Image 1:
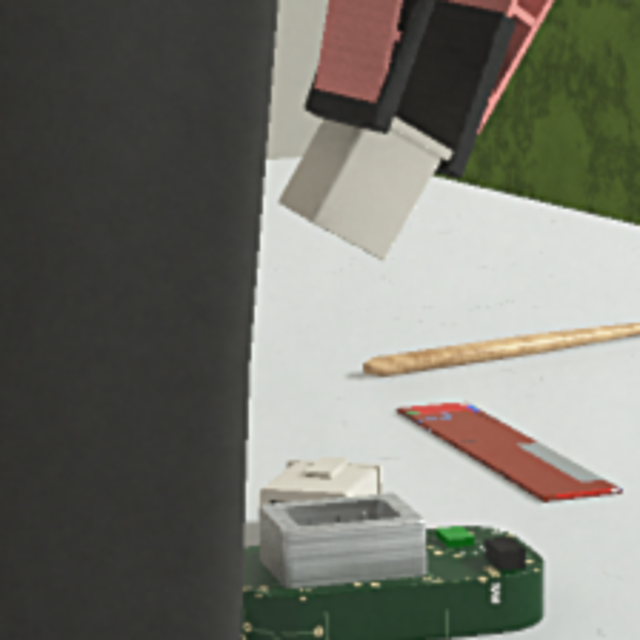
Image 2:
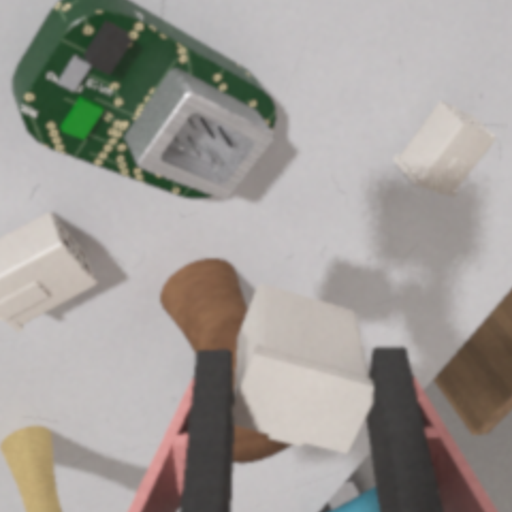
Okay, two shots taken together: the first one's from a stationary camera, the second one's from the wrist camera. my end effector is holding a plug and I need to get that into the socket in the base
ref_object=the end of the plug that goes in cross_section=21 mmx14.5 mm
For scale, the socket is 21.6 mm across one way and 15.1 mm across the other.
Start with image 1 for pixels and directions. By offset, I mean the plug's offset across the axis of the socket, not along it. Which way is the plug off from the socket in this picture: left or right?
left
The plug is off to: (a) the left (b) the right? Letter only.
a
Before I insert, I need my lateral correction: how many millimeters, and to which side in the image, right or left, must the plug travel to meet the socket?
1.1 mm, right
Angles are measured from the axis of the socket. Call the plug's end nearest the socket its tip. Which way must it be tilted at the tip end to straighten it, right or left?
right
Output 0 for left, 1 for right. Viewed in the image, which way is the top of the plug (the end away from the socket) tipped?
1
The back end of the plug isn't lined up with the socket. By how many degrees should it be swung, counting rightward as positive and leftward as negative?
-30°
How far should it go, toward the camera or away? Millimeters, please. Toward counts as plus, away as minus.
+4.1 mm
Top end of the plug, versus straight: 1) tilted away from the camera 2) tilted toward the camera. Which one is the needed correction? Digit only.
2
